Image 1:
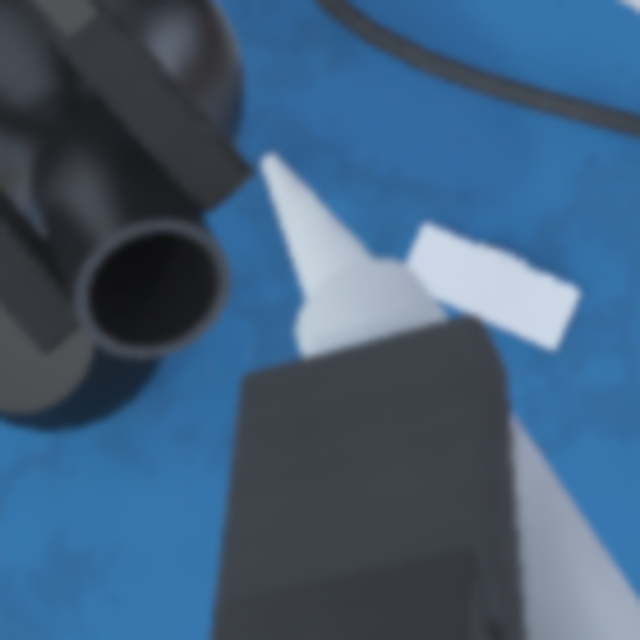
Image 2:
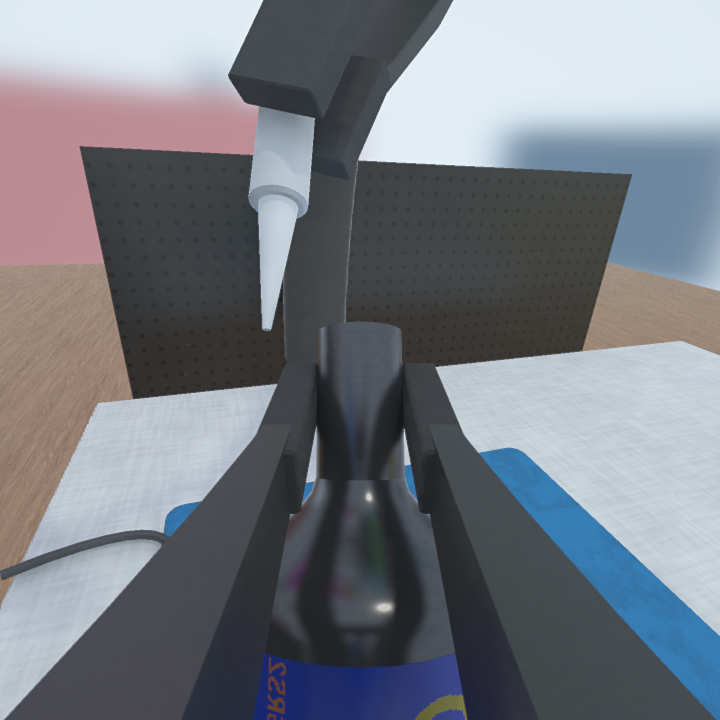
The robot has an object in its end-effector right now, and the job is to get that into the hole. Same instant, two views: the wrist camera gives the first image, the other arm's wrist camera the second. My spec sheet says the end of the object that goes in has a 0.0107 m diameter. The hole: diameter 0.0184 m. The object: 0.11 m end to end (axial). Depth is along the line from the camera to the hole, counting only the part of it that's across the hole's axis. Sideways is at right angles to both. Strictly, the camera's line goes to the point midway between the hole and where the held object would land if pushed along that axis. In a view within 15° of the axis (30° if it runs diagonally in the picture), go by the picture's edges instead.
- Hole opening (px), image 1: [154, 290]
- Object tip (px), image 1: [270, 162]
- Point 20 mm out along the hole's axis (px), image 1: [192, 371]
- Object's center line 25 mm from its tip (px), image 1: [332, 265]
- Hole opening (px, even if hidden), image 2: [359, 333]
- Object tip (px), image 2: [266, 329]
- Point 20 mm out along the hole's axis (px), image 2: [359, 260]
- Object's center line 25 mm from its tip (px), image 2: [275, 239]
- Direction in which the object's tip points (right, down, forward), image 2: [-0.04, 0.97, -0.23]
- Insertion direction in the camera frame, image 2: [0.01, 0.98, -0.19]
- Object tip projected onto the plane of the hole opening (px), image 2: [266, 330]
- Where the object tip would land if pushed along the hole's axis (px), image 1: [269, 161]
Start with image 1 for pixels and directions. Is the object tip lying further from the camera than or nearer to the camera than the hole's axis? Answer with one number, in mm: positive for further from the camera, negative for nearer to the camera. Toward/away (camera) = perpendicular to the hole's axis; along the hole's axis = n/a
-8.7
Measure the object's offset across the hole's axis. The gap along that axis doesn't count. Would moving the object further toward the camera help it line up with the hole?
No
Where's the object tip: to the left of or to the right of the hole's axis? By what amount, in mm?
Right, 21.9 mm
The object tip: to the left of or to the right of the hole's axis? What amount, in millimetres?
Right, 21.9 mm
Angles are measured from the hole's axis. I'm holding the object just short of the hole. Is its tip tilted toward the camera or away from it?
Toward the camera.
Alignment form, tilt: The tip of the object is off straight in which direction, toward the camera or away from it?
The tip is off straight by 3° toward the camera.
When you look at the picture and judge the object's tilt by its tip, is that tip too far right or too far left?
The tip is too far right.
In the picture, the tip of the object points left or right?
right
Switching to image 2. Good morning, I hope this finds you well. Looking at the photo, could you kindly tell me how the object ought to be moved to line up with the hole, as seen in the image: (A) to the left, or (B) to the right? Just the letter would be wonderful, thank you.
B
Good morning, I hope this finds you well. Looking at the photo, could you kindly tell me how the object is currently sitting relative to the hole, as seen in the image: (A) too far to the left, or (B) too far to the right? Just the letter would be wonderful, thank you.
A
